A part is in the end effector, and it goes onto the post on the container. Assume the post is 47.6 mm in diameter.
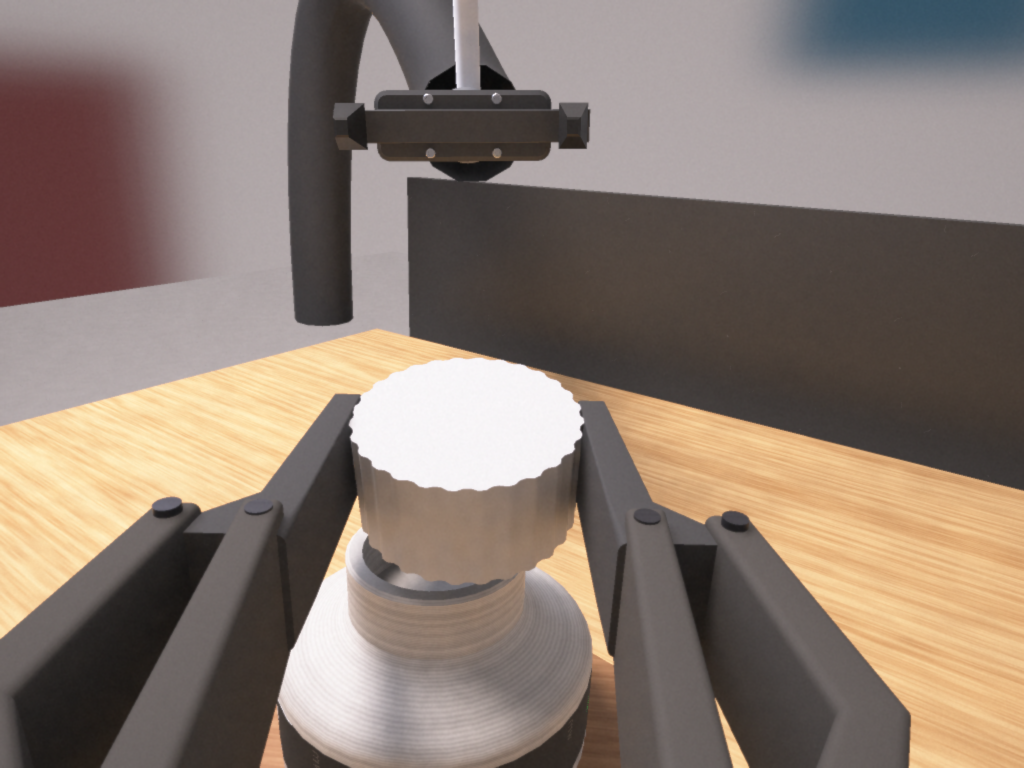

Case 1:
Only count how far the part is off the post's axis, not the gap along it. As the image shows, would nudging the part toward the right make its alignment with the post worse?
Yes

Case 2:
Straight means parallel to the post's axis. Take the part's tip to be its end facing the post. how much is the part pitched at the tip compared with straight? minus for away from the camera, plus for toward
-12°

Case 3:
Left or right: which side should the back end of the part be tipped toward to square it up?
Right
